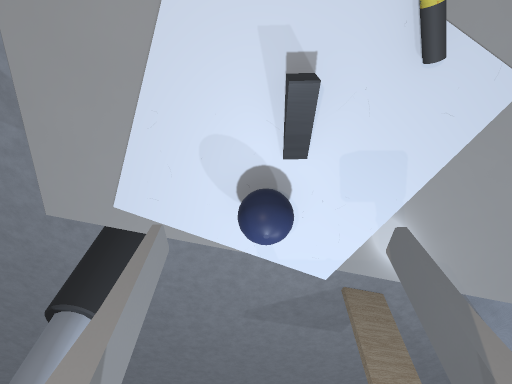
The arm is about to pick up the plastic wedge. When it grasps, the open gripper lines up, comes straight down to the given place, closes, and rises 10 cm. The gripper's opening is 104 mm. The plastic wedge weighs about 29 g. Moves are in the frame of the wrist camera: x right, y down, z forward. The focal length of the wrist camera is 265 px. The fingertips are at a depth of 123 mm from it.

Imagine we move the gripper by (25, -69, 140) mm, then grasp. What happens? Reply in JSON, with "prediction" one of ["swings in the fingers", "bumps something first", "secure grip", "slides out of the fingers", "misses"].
{"prediction": "secure grip"}

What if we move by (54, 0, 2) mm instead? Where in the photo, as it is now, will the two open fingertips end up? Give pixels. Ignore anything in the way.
(282, 235) and (503, 238)

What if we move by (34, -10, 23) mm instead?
(242, 211) and (432, 213)

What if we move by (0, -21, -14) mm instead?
(154, 191) and (407, 194)

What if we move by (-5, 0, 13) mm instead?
(165, 232) and (368, 234)

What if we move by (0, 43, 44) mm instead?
(189, 293) and (355, 295)

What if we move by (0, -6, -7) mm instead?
(161, 225) and (398, 228)

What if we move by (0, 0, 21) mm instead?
(179, 229) and (370, 231)

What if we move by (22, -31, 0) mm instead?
(214, 170) and (439, 172)
